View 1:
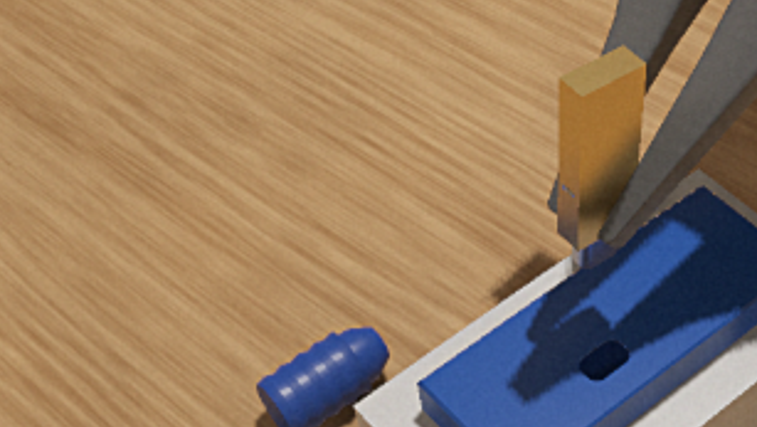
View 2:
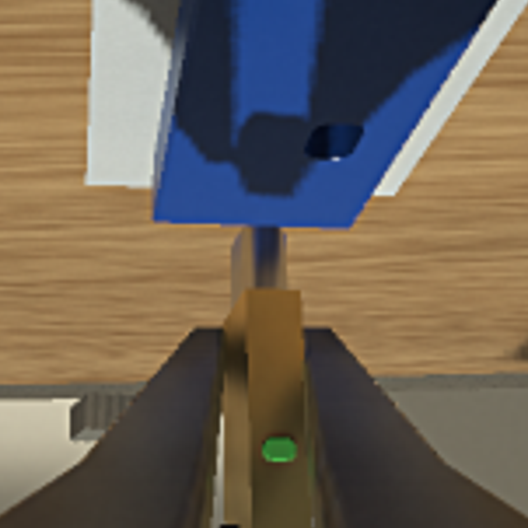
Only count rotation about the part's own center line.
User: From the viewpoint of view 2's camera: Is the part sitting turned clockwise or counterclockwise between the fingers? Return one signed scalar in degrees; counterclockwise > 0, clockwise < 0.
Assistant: -13

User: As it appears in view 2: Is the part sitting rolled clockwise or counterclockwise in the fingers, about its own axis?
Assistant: clockwise

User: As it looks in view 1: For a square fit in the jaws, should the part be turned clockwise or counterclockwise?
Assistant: counterclockwise
